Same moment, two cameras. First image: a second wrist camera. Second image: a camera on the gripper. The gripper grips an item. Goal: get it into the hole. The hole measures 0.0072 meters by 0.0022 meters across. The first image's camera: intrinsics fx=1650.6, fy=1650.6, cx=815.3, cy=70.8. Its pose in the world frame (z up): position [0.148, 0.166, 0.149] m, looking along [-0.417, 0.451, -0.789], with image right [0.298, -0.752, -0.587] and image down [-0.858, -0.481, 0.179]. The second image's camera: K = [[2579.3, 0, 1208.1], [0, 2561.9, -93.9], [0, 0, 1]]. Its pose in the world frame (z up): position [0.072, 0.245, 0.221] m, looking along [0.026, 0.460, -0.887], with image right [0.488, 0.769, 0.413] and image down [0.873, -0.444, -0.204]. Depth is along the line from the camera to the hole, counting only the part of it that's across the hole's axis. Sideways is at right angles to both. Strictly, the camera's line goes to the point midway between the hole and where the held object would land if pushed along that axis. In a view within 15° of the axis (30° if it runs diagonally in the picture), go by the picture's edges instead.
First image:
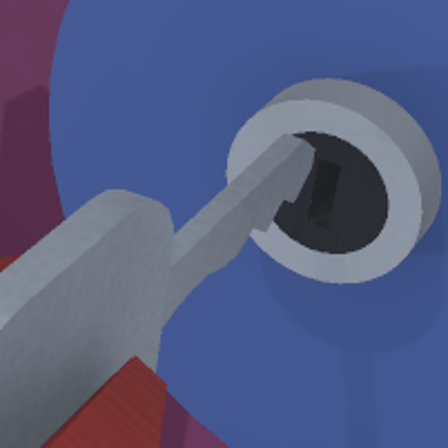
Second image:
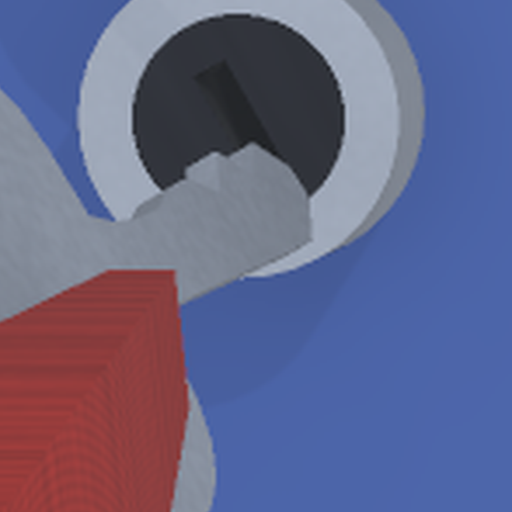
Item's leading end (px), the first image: (303, 155)
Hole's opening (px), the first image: (323, 193)
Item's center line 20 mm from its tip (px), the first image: (193, 261)
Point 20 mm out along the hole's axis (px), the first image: (220, 301)
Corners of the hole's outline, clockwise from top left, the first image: (319, 157), (341, 165), (327, 229), (306, 221)
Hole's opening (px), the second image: (238, 119)
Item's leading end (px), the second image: (286, 191)
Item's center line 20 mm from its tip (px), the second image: (148, 245)
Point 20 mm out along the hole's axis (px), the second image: (97, 161)
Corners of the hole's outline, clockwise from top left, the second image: (193, 76), (224, 58), (284, 161), (252, 179)
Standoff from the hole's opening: 3.1 mm
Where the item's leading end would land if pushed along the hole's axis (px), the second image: (304, 183)
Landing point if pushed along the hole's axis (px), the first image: (318, 140)
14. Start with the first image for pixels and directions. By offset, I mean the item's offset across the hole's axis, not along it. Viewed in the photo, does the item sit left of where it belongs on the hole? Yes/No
Yes
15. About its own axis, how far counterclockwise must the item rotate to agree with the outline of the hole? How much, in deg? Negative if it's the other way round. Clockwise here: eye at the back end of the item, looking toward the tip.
-1
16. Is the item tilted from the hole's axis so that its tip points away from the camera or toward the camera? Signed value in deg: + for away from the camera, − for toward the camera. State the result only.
0
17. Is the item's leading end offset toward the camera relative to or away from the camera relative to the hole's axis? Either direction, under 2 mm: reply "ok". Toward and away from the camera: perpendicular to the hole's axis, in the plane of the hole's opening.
Toward
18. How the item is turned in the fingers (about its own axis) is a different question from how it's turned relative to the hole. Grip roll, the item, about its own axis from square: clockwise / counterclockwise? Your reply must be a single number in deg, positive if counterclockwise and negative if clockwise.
31
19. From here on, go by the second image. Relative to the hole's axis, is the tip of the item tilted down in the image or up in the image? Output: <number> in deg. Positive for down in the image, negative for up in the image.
0
